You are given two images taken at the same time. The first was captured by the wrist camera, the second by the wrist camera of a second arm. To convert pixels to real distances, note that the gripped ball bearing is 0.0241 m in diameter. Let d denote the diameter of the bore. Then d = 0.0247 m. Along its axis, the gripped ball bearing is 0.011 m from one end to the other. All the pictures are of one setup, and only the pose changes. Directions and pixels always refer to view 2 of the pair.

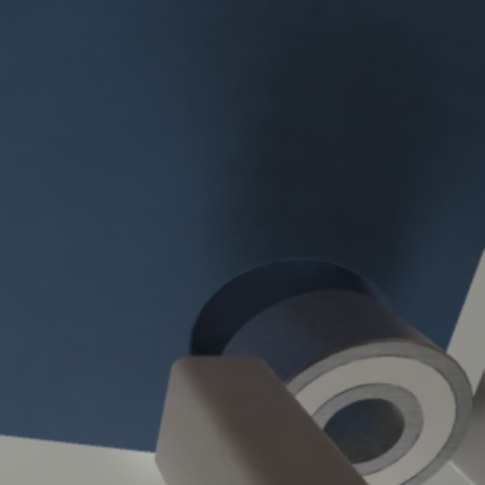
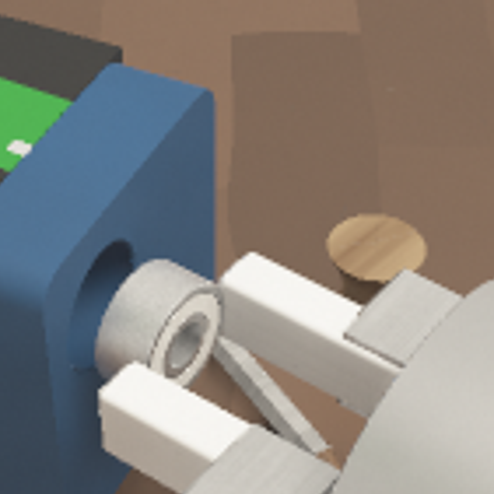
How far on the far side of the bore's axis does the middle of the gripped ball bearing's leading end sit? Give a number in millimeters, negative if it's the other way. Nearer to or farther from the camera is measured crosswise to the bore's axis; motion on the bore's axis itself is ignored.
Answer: 0
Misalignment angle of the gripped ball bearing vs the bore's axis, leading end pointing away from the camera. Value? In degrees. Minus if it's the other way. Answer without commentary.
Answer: 7.0
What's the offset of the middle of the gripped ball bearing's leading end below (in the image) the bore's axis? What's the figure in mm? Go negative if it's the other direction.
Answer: 0
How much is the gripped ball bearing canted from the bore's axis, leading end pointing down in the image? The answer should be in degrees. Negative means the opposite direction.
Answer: -7.9

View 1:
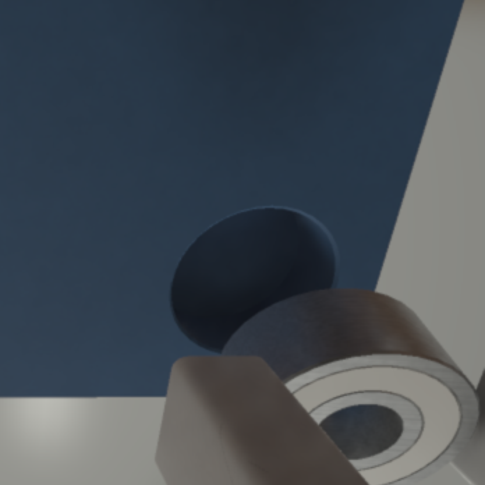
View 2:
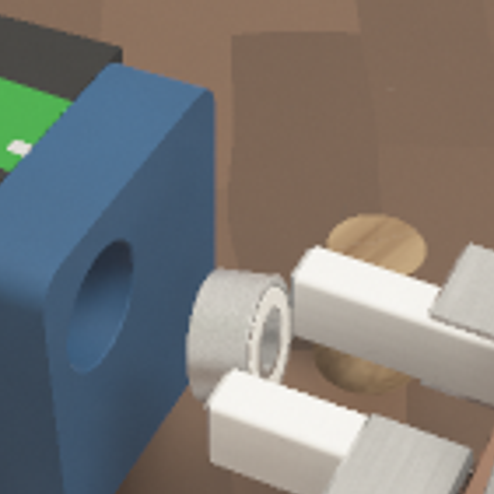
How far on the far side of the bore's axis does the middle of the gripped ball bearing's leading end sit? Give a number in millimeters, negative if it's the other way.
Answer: 1
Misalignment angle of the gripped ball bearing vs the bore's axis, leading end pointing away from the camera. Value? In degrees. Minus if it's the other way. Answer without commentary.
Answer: 3.0
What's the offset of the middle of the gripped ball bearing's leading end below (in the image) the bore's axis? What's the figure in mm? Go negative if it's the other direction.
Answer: -2
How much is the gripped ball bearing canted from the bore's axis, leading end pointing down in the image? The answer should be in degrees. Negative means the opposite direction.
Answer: 10.7
